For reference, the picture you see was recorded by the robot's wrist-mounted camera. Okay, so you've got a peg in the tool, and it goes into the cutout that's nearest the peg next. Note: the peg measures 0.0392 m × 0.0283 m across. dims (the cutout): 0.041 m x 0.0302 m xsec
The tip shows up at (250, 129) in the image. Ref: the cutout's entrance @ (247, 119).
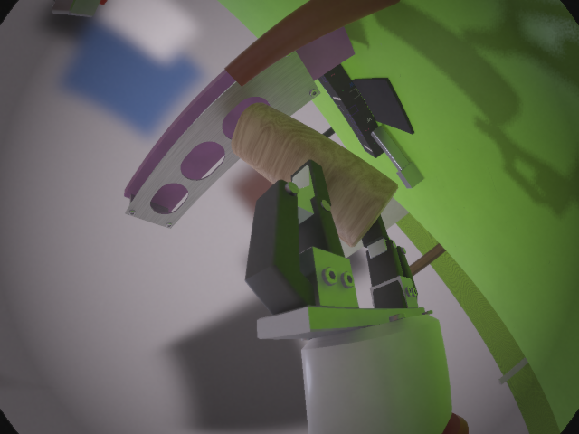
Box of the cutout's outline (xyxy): [222, 96, 271, 140]
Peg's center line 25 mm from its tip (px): (276, 146)
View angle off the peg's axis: 48°
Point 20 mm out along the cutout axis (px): (255, 132)
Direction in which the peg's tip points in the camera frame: [-0.71, -0.61, 0.34]
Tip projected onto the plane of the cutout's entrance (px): (241, 115)
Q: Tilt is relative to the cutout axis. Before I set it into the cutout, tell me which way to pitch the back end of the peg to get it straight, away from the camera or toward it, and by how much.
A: Toward the camera by 10°
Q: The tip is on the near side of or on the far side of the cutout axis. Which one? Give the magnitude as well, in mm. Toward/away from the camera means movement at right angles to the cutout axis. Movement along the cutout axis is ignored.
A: 6 mm to the near side
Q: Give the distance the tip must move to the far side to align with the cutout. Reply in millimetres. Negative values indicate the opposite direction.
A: 6
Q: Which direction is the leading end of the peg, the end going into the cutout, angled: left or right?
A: left
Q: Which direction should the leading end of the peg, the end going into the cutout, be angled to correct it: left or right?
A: right
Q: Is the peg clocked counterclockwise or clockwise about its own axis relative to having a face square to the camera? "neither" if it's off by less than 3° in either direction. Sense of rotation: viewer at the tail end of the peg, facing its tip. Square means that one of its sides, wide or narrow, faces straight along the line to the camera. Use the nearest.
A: Counterclockwise
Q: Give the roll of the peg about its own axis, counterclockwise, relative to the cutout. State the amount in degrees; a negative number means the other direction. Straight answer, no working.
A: 26
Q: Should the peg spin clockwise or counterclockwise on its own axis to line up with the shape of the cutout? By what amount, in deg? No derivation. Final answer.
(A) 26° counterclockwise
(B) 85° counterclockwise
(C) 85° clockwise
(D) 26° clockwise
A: D
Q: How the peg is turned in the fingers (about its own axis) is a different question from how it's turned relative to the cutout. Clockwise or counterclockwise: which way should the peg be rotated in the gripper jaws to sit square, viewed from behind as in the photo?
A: Clockwise
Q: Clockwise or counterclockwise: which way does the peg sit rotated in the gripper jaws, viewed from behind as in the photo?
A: Counterclockwise
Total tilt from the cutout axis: 21°
